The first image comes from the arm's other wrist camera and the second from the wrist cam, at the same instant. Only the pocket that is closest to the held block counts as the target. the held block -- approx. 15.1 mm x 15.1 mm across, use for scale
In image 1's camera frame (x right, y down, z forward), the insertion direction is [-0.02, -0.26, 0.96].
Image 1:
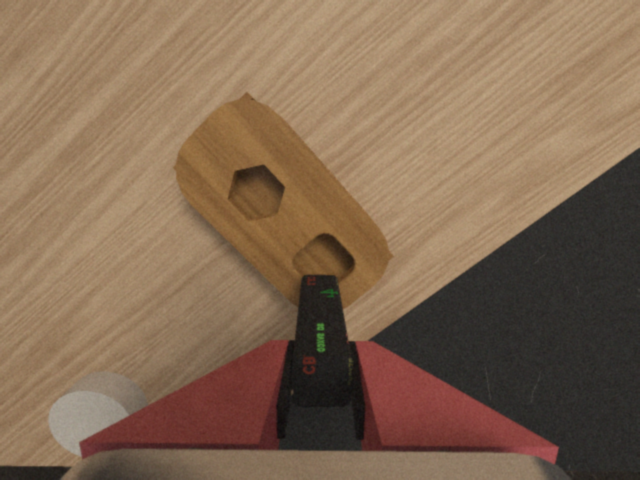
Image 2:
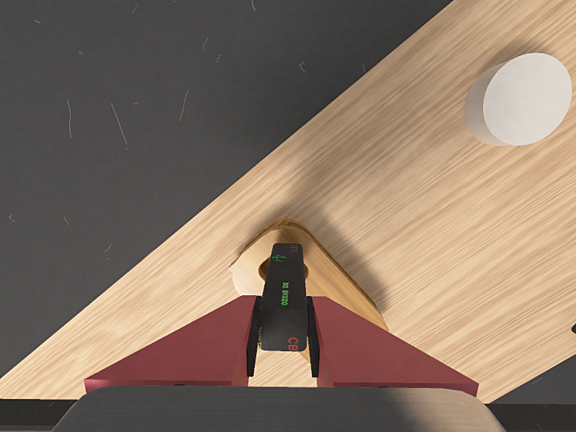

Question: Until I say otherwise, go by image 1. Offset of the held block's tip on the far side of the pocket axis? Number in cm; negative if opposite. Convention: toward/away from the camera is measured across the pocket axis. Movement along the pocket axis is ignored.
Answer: 1.03

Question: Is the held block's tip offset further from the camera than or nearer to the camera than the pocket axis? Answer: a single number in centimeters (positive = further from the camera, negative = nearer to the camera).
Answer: 1.03

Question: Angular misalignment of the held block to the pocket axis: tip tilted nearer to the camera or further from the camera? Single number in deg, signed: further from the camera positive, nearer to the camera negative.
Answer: 0
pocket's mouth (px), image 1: (324, 264)
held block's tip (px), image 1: (319, 291)
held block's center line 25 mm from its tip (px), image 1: (320, 319)
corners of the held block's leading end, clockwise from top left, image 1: (301, 274), (337, 274), (336, 308), (301, 308)
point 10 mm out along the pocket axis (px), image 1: (324, 272)
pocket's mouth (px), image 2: (283, 271)
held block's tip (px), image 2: (287, 257)
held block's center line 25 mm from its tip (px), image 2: (286, 280)
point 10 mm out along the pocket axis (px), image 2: (283, 280)
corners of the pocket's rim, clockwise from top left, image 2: (254, 270), (285, 244), (312, 273), (282, 297)
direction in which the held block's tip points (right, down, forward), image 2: [0.02, -0.24, 0.97]
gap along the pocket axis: 0.55 cm
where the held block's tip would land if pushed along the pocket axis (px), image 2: (287, 253)
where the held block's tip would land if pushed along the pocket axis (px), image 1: (319, 286)
